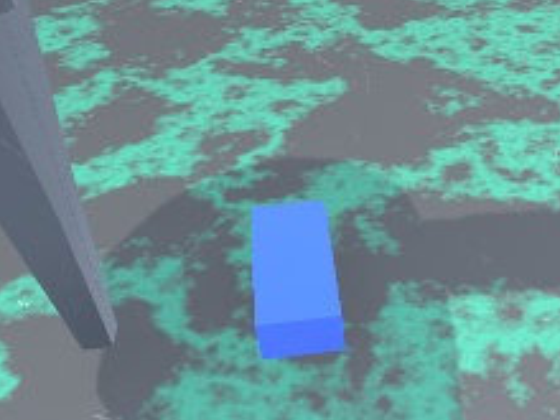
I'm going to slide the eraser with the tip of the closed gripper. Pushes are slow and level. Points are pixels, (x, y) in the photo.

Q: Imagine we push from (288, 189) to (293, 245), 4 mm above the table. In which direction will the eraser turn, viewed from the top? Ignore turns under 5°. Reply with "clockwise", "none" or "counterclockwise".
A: none
